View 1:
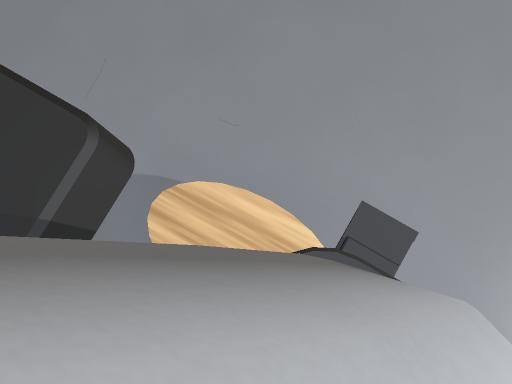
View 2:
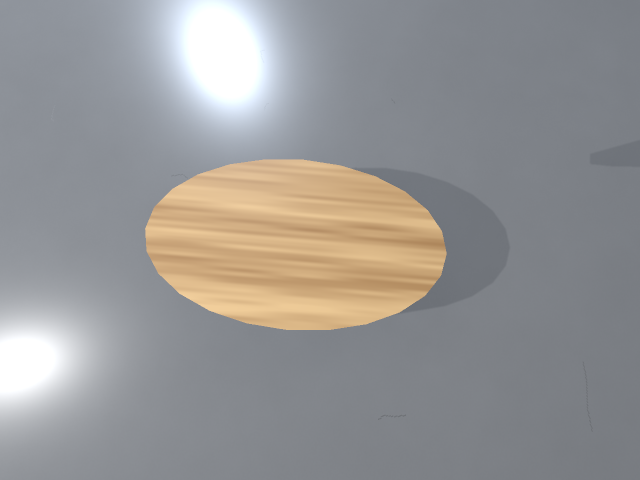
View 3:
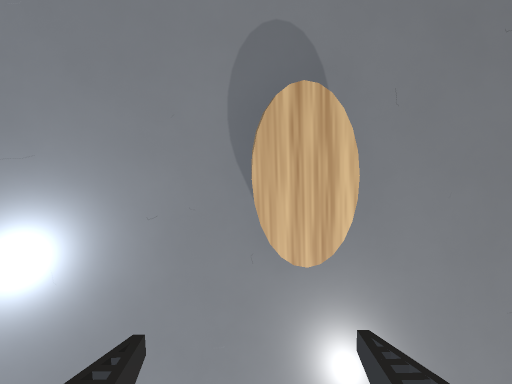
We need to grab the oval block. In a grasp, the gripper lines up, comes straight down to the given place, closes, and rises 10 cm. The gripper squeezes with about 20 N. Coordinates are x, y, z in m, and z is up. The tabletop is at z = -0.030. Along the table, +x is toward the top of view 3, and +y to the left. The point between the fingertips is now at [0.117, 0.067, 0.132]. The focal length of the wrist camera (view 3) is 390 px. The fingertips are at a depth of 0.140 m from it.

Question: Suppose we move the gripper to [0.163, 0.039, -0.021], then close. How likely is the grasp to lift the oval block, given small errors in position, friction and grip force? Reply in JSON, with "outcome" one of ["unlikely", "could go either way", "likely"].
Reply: {"outcome": "unlikely"}

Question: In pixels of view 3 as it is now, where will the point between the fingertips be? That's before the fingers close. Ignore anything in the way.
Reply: [288, 168]

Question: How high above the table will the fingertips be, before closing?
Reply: 0.009 m

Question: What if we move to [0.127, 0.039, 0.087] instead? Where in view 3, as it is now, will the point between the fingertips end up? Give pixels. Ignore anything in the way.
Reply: [311, 270]

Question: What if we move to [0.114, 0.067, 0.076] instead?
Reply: [250, 286]
